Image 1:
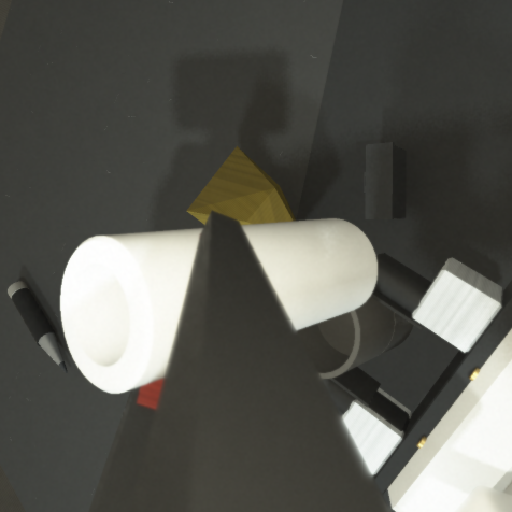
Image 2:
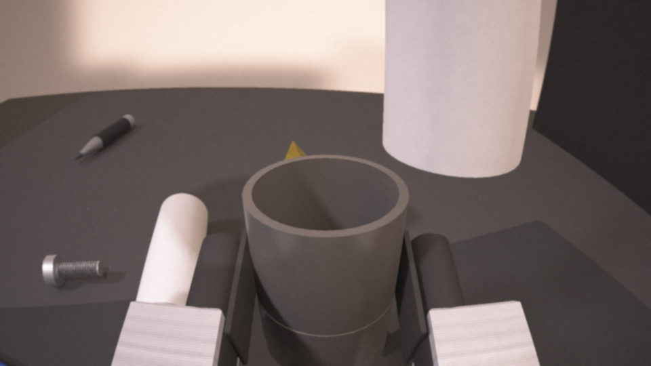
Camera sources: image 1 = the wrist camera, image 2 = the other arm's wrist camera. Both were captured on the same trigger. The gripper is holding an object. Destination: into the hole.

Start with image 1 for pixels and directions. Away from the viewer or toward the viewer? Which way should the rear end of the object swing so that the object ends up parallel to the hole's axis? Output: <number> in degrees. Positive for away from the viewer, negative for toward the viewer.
-1
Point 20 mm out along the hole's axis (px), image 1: (283, 337)
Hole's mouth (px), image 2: (325, 187)
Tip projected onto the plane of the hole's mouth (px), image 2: (446, 184)
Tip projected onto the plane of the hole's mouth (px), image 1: (348, 262)

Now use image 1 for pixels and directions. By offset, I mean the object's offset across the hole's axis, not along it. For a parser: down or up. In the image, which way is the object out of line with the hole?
up

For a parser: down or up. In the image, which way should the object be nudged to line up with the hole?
down
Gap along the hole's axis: 10.2 mm
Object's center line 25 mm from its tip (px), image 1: (291, 274)

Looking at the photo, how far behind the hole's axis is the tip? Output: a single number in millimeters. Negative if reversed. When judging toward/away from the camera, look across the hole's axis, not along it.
-21.6

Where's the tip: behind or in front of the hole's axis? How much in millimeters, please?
21.6 mm in front
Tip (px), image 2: (452, 145)
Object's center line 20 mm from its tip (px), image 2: (460, 58)
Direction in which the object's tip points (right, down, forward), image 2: [0.03, 0.88, 0.47]

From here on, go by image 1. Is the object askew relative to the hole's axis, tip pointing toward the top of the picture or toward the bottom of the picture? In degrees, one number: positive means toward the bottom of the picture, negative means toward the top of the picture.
-1

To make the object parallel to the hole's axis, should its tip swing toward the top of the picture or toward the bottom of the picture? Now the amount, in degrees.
1° down
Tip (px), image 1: (333, 265)
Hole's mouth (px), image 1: (314, 327)

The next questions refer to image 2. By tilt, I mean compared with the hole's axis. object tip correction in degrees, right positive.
-2

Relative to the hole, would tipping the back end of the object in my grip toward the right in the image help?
Yes
